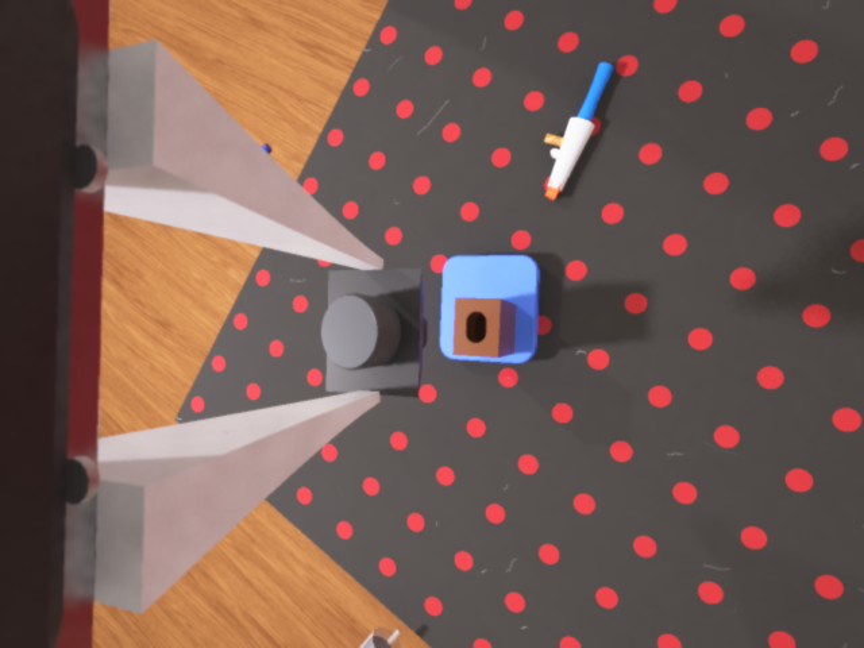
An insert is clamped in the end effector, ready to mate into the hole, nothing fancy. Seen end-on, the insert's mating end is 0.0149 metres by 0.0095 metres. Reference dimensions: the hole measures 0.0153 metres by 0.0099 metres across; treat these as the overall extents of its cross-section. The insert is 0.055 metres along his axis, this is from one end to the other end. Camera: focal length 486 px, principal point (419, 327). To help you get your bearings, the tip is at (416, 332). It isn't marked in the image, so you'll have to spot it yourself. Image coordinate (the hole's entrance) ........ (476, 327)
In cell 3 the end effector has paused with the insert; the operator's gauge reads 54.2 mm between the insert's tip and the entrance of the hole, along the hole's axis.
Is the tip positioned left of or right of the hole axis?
Left

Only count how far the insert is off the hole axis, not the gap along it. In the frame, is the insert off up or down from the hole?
down
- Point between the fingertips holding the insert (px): (374, 330)
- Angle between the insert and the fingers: 1 deg
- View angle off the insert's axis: 20 deg
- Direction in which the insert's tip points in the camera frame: [0.34, 0.01, 0.94]
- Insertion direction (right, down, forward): [0.33, 0.01, 0.94]
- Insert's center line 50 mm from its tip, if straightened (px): (358, 331)
